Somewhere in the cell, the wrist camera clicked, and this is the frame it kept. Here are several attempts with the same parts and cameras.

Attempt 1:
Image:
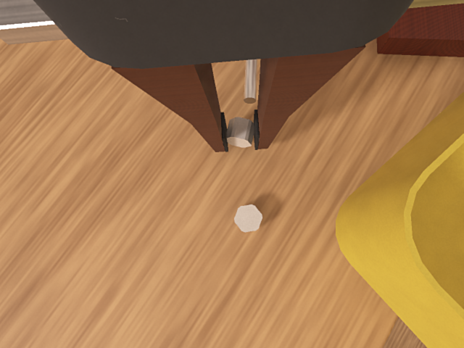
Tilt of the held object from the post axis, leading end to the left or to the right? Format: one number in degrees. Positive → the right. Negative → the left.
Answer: 9

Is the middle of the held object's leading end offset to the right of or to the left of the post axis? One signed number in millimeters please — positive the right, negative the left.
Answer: -4.3

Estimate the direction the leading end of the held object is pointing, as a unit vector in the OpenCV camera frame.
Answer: [0.22, -0.95, 0.21]

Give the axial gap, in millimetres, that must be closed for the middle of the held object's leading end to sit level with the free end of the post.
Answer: 16.6 mm

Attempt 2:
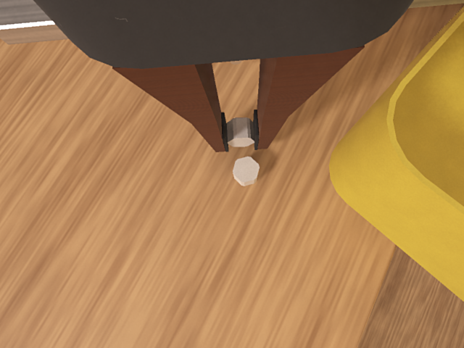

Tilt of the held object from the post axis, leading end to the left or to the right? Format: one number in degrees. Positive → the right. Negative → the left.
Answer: 0

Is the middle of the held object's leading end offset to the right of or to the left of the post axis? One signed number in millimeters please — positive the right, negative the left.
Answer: 0.0

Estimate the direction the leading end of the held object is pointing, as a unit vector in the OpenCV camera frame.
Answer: [-0.05, -0.97, 0.23]

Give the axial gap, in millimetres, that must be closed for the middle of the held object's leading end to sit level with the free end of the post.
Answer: 47.6 mm

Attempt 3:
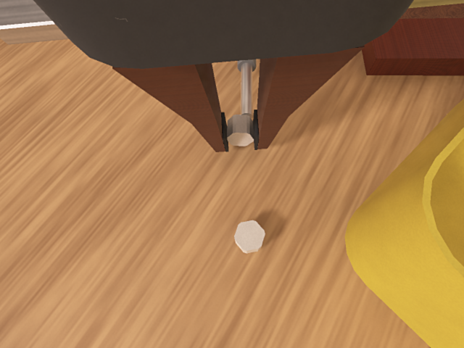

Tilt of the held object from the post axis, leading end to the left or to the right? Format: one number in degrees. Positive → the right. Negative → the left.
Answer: 0

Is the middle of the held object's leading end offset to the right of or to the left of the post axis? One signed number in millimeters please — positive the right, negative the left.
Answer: -4.0

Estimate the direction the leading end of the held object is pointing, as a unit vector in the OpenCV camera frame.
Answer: [0.03, -0.92, 0.39]

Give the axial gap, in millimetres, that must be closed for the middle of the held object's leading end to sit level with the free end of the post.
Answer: 4.4 mm

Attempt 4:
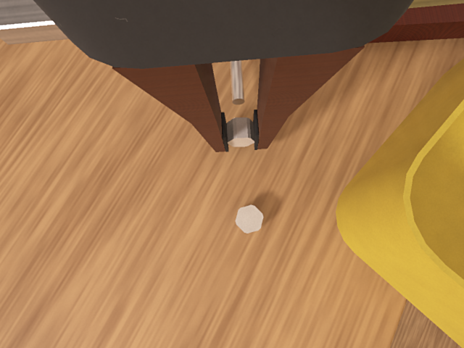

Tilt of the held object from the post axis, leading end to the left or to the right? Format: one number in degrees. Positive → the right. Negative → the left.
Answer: 0

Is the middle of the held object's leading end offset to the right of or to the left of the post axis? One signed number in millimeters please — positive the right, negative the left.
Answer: 0.0

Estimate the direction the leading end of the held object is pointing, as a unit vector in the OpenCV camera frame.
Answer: [-0.05, -0.97, 0.23]

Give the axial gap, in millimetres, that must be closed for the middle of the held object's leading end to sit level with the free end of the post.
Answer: 15.4 mm

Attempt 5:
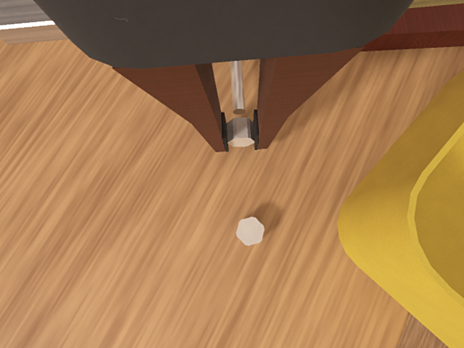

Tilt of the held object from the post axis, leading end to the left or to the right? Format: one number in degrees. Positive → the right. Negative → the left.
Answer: 0

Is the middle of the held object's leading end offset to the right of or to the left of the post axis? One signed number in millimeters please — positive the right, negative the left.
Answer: 0.0

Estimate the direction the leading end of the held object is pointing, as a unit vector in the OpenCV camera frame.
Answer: [-0.05, -0.97, 0.23]

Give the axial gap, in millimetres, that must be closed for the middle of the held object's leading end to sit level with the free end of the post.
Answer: 8.0 mm

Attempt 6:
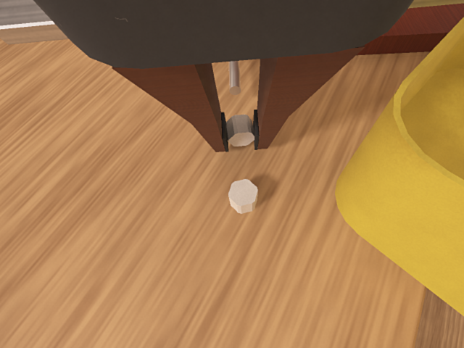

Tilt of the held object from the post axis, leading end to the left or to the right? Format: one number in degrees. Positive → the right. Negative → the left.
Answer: -7

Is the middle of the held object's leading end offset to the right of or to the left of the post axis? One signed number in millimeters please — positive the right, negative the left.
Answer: 1.4

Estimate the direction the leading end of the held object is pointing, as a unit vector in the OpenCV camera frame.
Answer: [-0.14, -0.91, 0.39]

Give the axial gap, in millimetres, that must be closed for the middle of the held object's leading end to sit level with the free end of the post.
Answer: 29.1 mm

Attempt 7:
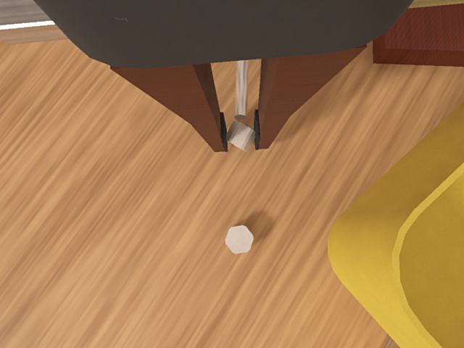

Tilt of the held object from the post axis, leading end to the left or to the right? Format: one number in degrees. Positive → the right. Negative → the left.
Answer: 26

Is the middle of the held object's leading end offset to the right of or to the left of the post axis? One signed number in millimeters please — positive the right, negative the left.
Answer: 3.6

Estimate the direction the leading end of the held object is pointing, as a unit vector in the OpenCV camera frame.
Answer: [0.47, -0.88, -0.08]

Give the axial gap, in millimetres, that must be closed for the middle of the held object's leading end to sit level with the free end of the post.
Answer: 6.3 mm
